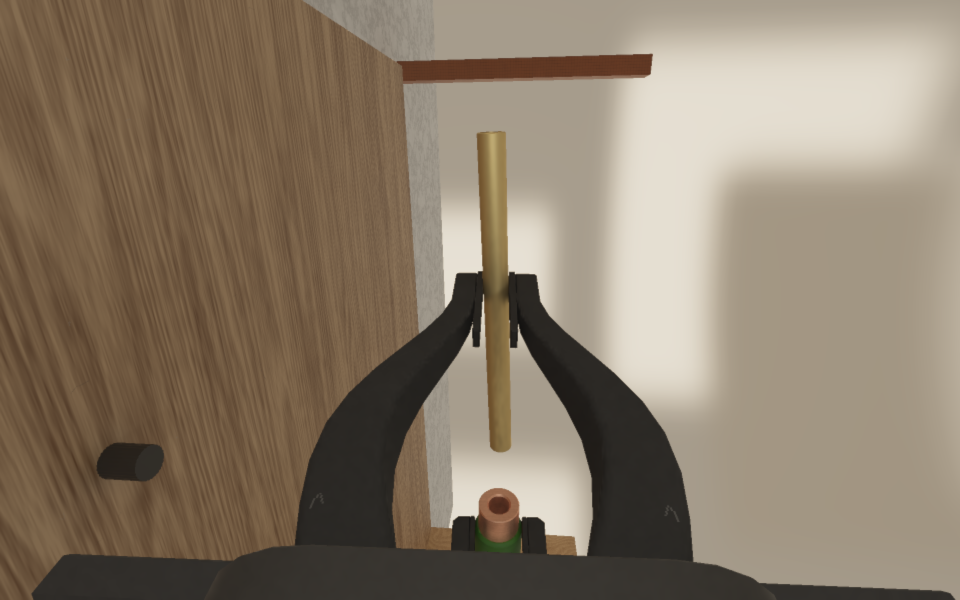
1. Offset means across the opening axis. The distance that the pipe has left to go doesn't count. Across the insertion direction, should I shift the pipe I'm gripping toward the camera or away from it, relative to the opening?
I should shift it toward the camera.
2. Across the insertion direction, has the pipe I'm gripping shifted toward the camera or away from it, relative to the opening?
It has shifted away from the camera.
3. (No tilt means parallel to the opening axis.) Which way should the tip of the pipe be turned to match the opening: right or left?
Left
